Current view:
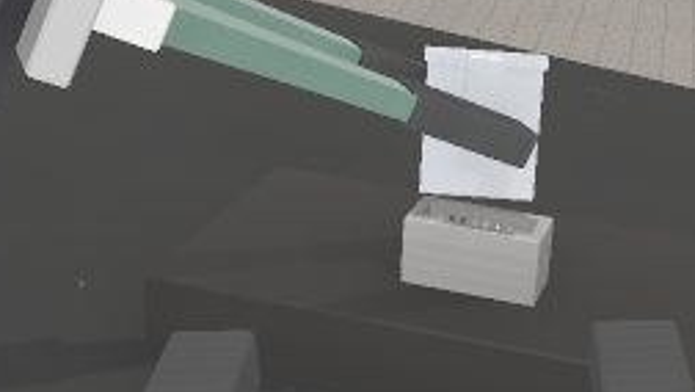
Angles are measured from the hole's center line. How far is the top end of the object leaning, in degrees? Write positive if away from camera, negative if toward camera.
+9°
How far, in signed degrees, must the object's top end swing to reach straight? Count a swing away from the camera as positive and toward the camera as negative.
-9°
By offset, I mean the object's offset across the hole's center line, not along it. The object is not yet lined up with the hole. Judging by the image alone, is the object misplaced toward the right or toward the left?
Toward the left
